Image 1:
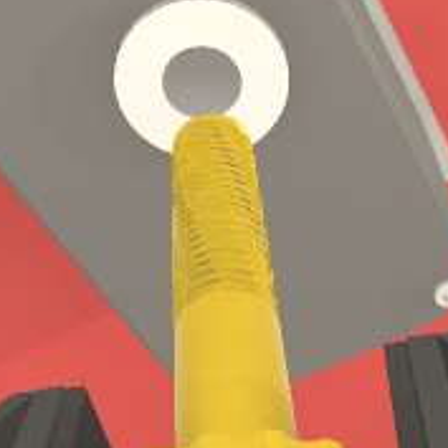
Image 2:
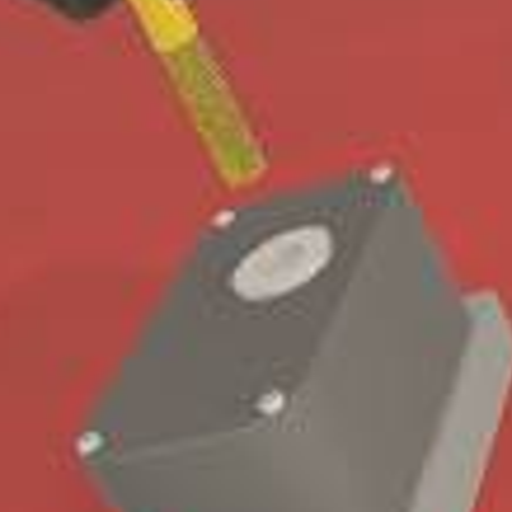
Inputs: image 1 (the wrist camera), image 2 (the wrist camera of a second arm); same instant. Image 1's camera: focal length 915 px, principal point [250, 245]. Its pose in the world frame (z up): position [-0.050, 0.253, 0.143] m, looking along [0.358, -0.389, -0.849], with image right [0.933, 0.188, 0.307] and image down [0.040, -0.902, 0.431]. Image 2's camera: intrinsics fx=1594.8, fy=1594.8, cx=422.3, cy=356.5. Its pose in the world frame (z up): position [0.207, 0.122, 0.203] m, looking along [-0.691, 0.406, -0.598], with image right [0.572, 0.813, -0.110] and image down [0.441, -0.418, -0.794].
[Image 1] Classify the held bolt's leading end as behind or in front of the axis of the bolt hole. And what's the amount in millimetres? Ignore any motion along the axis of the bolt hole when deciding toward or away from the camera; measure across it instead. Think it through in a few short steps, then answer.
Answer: Image 1: tip at [212, 148], bolt hole at [202, 83]
Image 2: tip at [246, 173], bolt hole at [281, 259]
Let g be the gap along the axis, d the offset away from image 1's camera, and s the offset to the right in image 1
s ≈ 1.1 mm
In image 1 it looks 6.2 mm out along the axis: 0.44 g + 0.9 d - 0.01 s = 6.2
In image 2 it looks 16.4 mm out along the axis: 0.91 g - 0.18 d - 0.36 s = 16.4
Solving: g = 18.1 mm, d = -1.9 mm
Final answer: 1.9 mm in front
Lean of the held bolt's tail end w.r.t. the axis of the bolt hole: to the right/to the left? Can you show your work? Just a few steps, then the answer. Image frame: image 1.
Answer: Tip at [212, 148]
30 mm back along its center line: [229, 355]
If it were straight, that would be at [212, 359]
The difference has a component of 17.0 px to the right
At about 14.05 px/mm, that's 17.0 / 14.05 = 1.2 mm
Its tail end leans asin(1.2 / 30) = 2° that way, so its tip points to the left
Final answer: Right
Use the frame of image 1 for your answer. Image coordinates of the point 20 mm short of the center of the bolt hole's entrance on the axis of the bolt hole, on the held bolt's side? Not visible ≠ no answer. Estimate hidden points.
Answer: [200, 174]
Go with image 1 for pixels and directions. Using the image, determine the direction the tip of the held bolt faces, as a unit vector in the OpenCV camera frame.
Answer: [-0.08, -0.58, 0.81]
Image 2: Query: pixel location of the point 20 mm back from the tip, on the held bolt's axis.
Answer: [196, 76]
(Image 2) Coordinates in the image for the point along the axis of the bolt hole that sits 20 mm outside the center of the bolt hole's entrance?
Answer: [230, 169]
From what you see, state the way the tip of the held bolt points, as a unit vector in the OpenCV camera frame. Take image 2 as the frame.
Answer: [0.37, 0.77, 0.51]
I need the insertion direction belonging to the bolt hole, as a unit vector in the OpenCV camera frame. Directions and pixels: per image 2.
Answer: [0.41, 0.77, 0.49]
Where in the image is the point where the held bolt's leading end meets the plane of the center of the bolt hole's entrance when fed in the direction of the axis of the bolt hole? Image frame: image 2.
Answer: [291, 254]
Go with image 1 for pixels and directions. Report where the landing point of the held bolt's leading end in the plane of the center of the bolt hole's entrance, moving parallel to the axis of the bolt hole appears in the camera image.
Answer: [212, 69]
